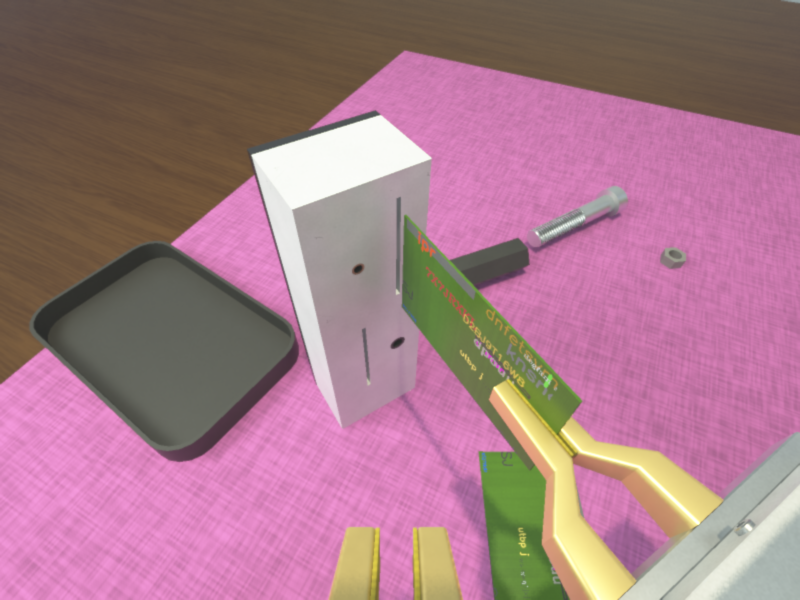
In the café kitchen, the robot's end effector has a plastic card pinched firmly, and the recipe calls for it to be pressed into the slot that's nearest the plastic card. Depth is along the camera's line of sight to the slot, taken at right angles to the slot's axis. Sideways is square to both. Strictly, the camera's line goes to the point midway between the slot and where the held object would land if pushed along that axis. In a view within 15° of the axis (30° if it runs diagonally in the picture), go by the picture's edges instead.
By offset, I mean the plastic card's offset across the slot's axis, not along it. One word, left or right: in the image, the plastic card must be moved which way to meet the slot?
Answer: right
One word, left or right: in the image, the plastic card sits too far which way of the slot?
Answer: left
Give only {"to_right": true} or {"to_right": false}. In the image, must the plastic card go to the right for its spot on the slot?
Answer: {"to_right": true}
